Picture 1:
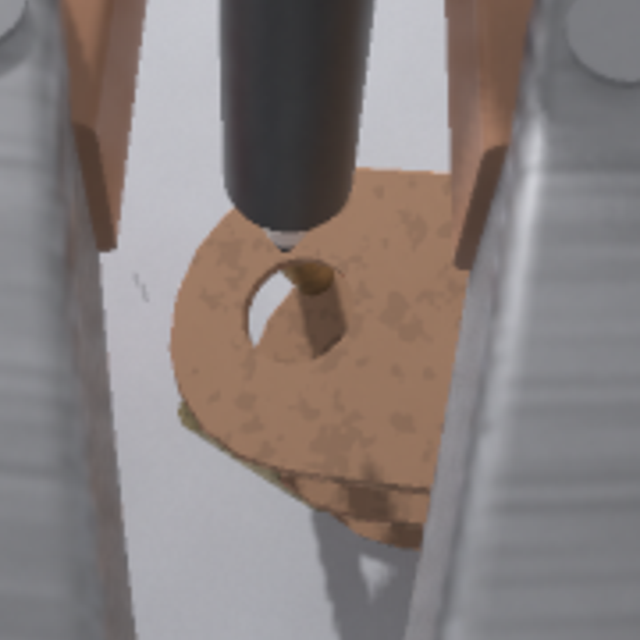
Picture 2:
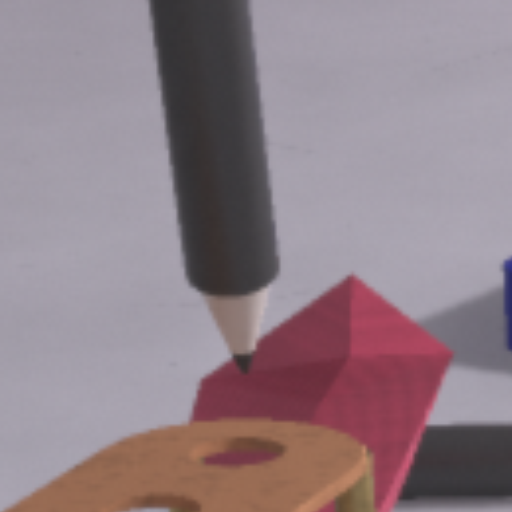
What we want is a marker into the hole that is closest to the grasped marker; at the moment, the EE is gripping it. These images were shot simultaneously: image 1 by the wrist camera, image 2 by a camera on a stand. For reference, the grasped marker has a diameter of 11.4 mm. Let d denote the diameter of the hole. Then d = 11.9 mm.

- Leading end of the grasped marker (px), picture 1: [285, 248]
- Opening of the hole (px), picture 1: [297, 310]
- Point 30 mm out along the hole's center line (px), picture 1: [183, 192]
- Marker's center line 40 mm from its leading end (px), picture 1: [295, 16]
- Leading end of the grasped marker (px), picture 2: [244, 370]
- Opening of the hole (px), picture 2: [238, 451]
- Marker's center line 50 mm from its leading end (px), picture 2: [201, 20]
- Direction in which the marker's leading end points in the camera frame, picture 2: [-0.02, 0.73, 0.68]
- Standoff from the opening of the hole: 11.2 mm
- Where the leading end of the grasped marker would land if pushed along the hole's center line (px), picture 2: [251, 458]
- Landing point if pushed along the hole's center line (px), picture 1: [321, 288]

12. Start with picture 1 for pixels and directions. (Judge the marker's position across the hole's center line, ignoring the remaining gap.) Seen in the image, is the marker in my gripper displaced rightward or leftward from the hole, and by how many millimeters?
Rightward, 2.5 mm

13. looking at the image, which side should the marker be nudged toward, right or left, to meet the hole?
left

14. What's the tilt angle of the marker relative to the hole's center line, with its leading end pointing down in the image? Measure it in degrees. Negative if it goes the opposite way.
2.7

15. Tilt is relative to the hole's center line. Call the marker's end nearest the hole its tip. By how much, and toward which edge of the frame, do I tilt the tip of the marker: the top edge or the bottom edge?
2.7° toward the top edge

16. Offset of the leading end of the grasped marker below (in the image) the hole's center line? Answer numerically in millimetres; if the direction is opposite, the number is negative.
-2.2

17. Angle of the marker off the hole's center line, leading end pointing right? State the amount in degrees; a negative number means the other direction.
-20.3

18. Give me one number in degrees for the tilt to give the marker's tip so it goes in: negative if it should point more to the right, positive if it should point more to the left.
-20.3°
